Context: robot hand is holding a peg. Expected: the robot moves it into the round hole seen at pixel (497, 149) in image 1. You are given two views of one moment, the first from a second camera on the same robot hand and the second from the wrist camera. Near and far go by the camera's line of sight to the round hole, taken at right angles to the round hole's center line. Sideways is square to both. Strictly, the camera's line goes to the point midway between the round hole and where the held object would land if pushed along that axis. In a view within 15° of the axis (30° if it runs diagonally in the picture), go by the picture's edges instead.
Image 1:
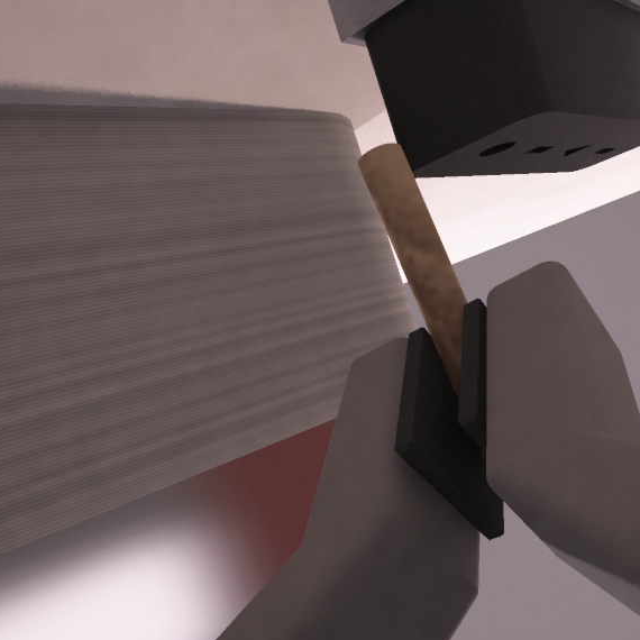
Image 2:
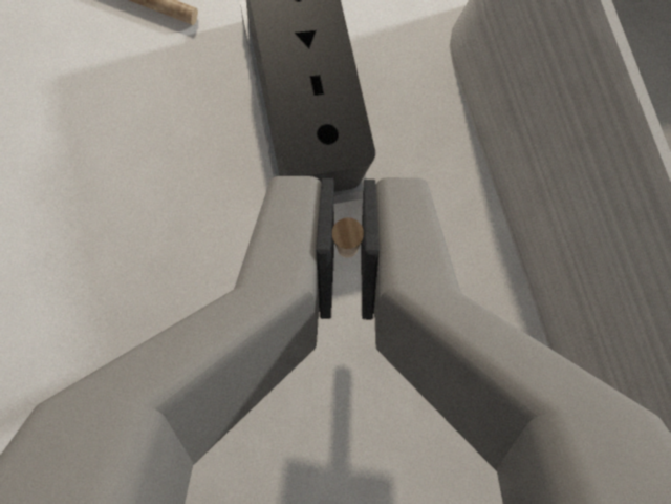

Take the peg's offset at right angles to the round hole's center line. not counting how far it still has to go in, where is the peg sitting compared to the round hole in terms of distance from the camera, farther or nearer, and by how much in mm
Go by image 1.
nearer, 26 mm

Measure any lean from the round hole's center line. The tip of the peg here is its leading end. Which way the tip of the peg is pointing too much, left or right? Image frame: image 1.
It points too much to the left.

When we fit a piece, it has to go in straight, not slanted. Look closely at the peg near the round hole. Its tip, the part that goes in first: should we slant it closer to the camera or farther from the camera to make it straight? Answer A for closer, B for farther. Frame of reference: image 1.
A

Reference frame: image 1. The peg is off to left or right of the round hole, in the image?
Left

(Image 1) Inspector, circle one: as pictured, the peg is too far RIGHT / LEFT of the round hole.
Left
